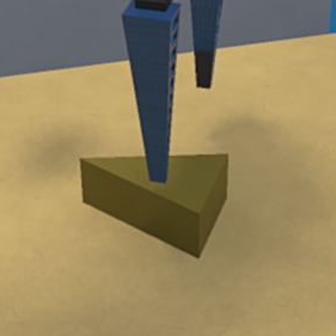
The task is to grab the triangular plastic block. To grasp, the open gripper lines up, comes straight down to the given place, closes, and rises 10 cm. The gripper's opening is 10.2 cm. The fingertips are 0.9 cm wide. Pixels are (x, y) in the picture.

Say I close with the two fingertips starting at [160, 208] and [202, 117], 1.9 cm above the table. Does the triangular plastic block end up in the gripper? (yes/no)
no
